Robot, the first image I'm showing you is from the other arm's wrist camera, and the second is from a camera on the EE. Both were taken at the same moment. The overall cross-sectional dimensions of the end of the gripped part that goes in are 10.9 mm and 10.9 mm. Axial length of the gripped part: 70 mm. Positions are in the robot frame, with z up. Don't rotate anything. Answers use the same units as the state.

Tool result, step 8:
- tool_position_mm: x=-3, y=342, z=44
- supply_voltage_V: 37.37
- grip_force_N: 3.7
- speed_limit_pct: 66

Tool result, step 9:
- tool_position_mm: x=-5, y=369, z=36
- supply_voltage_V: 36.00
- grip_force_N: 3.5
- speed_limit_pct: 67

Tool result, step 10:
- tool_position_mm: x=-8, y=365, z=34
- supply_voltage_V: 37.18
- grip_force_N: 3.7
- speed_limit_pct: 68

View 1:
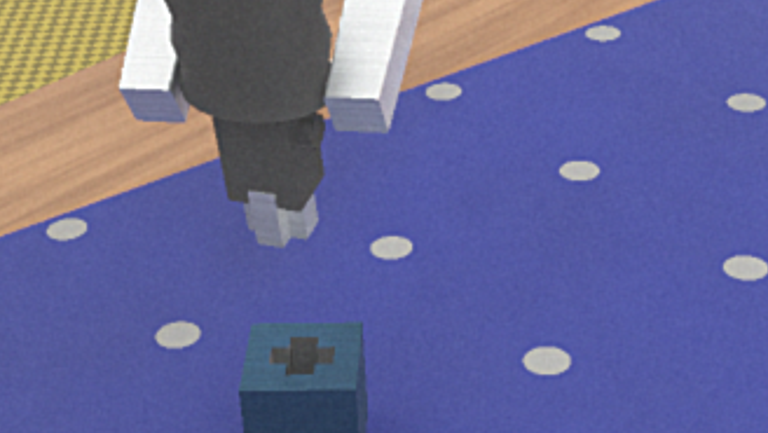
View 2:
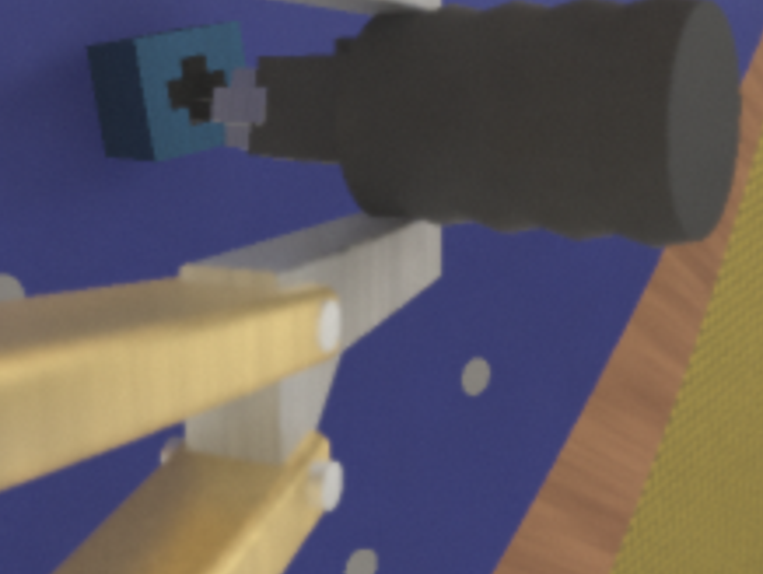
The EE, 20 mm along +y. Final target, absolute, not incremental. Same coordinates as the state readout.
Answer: x=-8, y=385, z=34
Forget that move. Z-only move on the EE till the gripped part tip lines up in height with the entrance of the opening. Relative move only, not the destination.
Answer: x=0, y=0, z=-22
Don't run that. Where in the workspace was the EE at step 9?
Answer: x=-5, y=369, z=36
